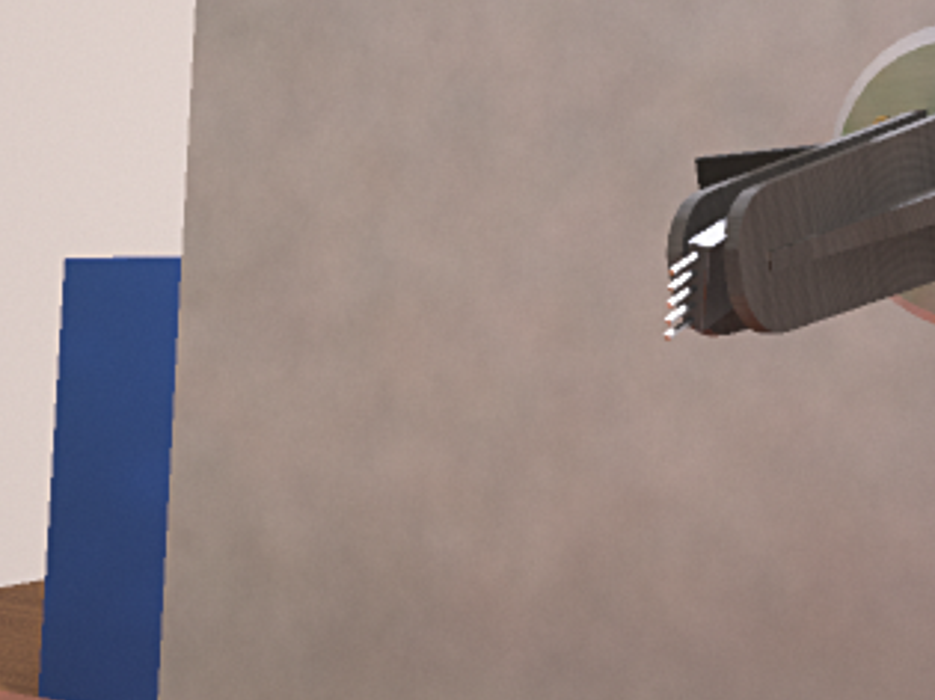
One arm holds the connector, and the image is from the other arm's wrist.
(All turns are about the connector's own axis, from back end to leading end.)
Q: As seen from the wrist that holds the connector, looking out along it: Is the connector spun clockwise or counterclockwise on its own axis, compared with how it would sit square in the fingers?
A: Counterclockwise
